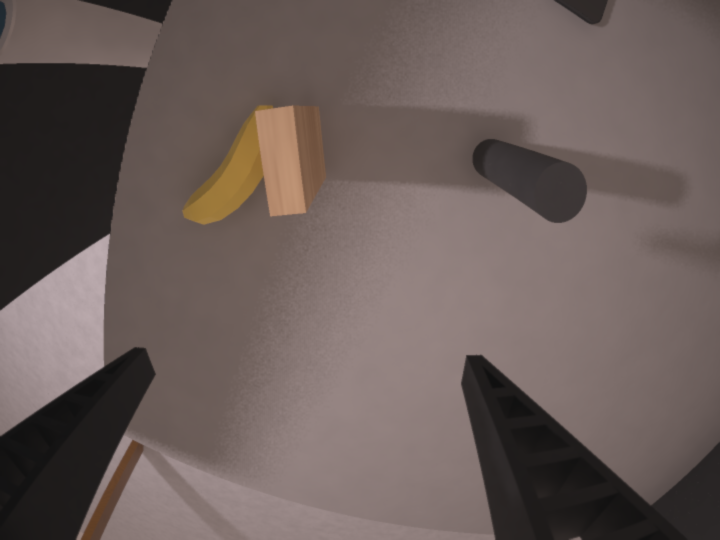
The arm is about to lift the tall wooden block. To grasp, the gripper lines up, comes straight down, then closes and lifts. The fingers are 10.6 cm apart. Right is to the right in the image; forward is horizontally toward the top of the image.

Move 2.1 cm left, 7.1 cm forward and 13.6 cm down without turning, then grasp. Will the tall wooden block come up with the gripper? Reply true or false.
true

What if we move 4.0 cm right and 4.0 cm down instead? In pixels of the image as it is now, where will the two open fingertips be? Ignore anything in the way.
(280, 307) and (531, 304)

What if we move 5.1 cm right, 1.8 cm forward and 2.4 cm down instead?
(296, 286) and (580, 283)

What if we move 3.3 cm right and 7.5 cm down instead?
(280, 271) and (492, 269)

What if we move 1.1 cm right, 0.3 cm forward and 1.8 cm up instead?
(153, 393) and (514, 400)
